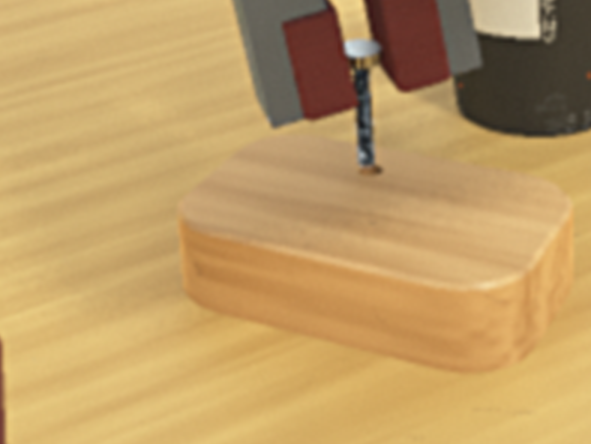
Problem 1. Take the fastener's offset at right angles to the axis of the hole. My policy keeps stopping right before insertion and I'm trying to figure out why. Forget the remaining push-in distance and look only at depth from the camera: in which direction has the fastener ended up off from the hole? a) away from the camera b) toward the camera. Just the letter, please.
a
